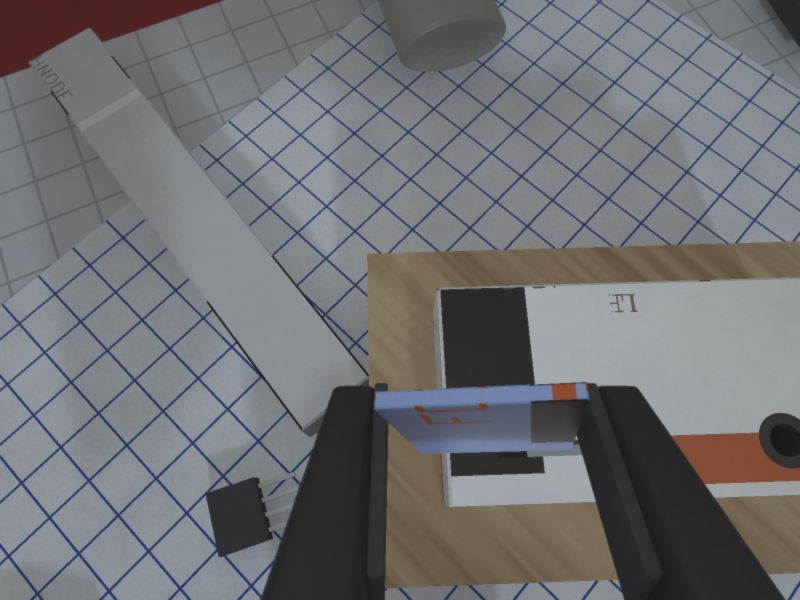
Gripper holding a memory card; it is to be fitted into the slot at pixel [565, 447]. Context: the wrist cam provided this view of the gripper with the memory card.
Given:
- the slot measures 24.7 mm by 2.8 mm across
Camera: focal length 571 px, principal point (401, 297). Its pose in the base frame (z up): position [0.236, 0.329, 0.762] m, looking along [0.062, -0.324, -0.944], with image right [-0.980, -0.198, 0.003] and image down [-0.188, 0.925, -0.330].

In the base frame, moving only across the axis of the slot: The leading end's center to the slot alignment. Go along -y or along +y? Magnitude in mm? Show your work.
Move right ≈ 14.5 mm, along [-0.98, -0.20, 0.00]
Move down in the image ≈ -0.5 mm, along [-0.20, 0.98, 0.00]
y: 14.5 × -0.2 + -0.5 × 0.98 = -3.4 mm
Answer: -y, 3.4 mm

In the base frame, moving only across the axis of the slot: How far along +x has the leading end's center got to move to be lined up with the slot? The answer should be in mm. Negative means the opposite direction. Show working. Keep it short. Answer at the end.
Move right ≈ 14.5 mm, along [-0.98, -0.20, 0.00]
Move down in the image ≈ -0.5 mm, along [-0.20, 0.98, 0.00]
x: 14.5 × -0.98 + -0.5 × -0.2 = -14.1 mm
Answer: -14.1

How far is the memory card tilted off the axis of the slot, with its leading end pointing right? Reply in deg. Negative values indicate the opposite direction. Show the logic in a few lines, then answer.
Leading end at (494, 445)
30 mm back along its center line: (478, 400)
If it were straight, that would be at (535, 422)
The difference has a component of 54.1 px left
At about 8.73 px/mm, that's 54.1 / 8.73 = 6.2 mm
Its back end leans asin(6.2 / 30) = 12° that way, so its leading end points right
Answer: +12

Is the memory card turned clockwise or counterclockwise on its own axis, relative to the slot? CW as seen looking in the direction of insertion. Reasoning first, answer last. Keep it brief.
Across its leading end, its midline runs from (421, 447) to (570, 443)
Matched to the slot, that would run from (421, 449) to (570, 440)
So it's rolled about 2° clockwise
Answer: Clockwise

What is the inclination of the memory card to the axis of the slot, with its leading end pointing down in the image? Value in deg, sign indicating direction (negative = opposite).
+5

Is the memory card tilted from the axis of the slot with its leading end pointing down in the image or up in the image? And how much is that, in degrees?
Down, 5°

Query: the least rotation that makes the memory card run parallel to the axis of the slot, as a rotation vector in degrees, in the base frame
[-3, -13, 0]

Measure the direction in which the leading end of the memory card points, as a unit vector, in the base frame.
[-0.22, 0.05, -0.97]

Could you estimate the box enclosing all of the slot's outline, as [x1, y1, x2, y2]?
[496, 437, 634, 457]

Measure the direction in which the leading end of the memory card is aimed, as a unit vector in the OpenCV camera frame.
[0.20, 0.41, 0.89]

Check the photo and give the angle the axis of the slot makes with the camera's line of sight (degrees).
16°

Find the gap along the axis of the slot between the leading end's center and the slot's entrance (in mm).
10.5 mm

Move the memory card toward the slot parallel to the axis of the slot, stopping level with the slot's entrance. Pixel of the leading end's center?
(484, 450)
